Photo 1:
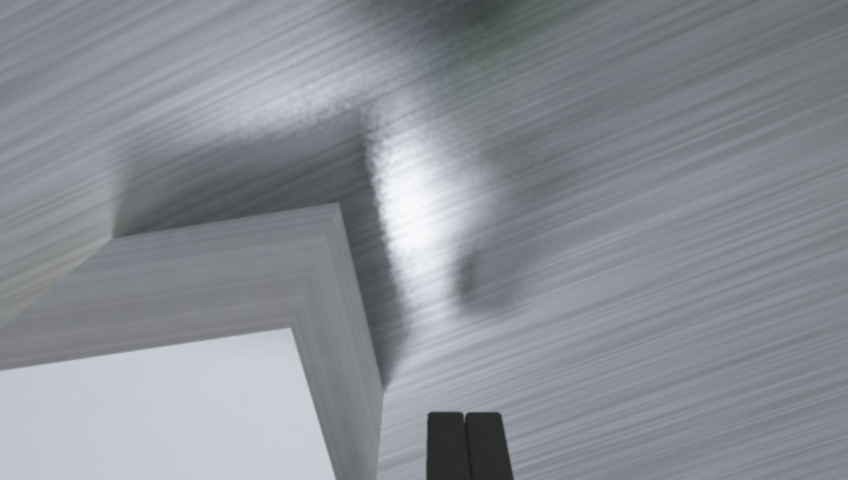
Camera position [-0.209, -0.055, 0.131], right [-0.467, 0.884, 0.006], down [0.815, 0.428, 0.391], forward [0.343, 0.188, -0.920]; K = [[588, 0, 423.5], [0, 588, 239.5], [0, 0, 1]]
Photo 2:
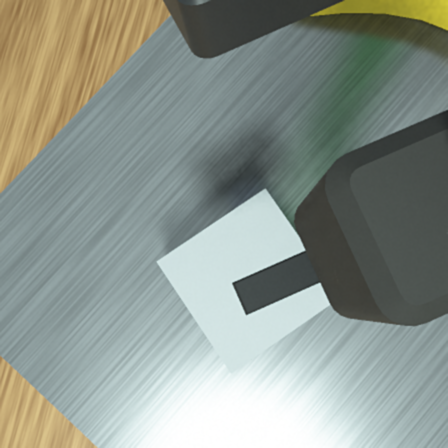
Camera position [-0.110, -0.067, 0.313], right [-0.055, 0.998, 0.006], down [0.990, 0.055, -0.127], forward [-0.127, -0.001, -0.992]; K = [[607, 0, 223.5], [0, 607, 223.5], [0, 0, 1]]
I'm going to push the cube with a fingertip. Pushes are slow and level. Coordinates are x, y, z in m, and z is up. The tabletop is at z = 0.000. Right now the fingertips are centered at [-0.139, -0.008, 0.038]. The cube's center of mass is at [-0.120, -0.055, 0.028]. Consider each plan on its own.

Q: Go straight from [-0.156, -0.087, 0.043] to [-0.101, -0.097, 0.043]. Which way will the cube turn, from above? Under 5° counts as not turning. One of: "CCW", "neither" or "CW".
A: CCW

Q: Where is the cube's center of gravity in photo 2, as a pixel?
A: [245, 281]

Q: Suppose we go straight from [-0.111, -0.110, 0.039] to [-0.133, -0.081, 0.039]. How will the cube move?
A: It slides, and turns clockwise by about 25° (seen from above).

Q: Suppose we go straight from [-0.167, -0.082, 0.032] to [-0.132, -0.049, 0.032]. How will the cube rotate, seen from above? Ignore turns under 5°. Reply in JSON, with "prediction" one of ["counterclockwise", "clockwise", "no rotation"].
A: {"prediction": "clockwise"}

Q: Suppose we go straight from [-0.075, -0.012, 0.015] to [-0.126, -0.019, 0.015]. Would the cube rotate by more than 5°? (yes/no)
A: yes
